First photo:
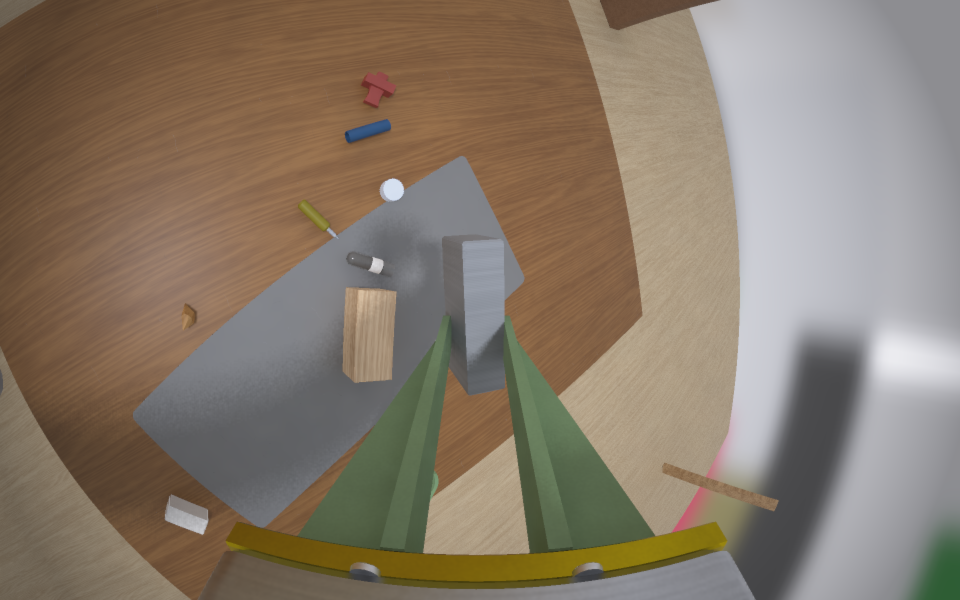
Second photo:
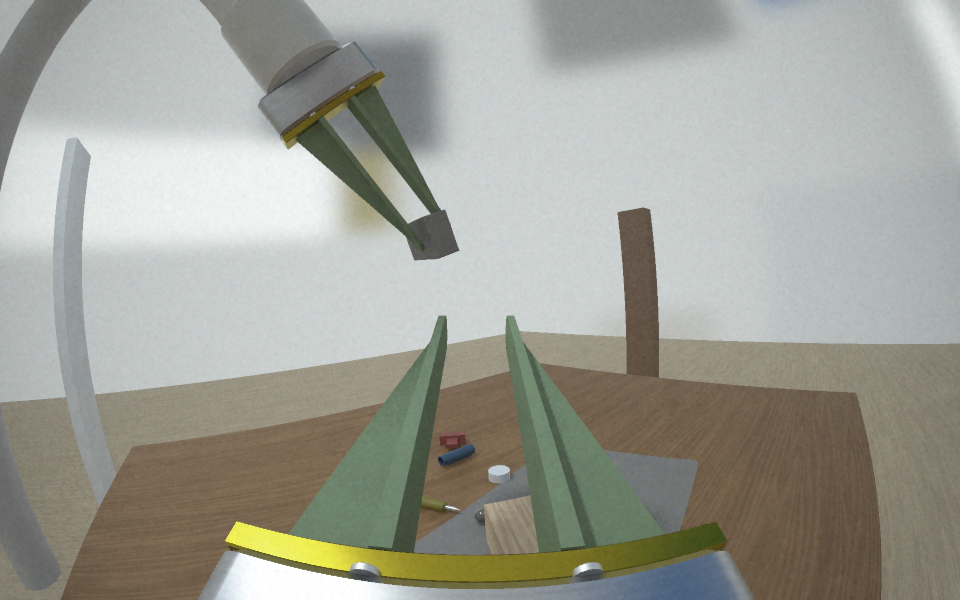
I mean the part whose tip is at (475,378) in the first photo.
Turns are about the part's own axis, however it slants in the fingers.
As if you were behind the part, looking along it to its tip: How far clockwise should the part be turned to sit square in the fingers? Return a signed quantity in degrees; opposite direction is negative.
+20
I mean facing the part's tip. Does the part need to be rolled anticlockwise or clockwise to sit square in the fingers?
anticlockwise
